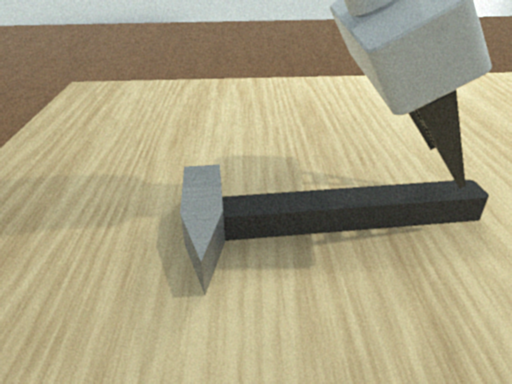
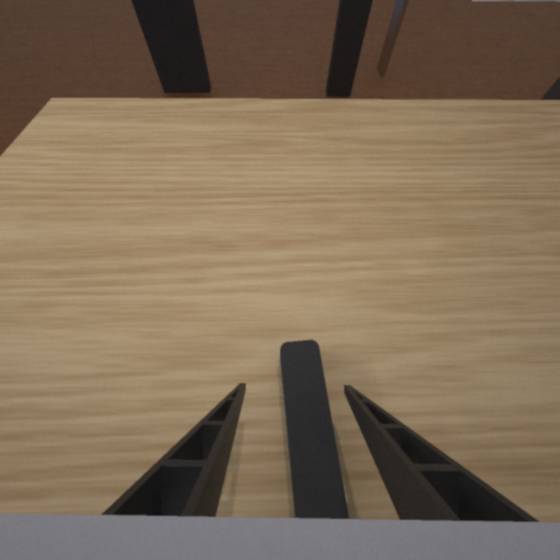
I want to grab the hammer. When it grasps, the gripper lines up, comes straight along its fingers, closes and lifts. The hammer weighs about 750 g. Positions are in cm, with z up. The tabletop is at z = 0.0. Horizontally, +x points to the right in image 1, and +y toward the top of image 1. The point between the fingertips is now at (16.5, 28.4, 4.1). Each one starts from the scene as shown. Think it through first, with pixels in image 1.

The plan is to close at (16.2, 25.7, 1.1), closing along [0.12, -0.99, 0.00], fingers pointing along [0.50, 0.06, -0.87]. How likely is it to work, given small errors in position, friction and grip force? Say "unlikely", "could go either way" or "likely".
Open fingertips: (429, 196) and (467, 240)
Their height above the table: 1.1 cm
Way in: a finger hits the hammer at (422, 186).
Answer: unlikely

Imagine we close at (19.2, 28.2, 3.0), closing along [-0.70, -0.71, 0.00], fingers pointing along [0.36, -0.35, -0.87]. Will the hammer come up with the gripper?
Open fingertips: (462, 192) and (489, 165)
Their height above the table: 3.0 cm
Way in: clear.
Between the pads: nothing. They close 0.7 cm short of it.
Answer: No.

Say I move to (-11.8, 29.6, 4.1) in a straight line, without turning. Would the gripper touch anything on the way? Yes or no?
Path of the gripper's tip: (446, 165) to (93, 162)
Height above the table: 4.1 cm to 4.1 cm
Nothing is in the way.
Answer: No

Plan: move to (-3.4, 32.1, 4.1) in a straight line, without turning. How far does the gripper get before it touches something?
Path of the gripper's tip: (446, 165) to (198, 147)
Height above the table: 4.1 cm to 4.1 cm
Nothing is in the way.
Answer: All the way

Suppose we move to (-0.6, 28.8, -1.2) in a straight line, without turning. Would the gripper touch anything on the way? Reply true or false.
Path of the gripper's tip: (446, 165) to (231, 218)
Height above the table: 4.1 cm to -1.2 cm
After 5.8 cm, a finger hits the hammer at (377, 205).
Answer: true
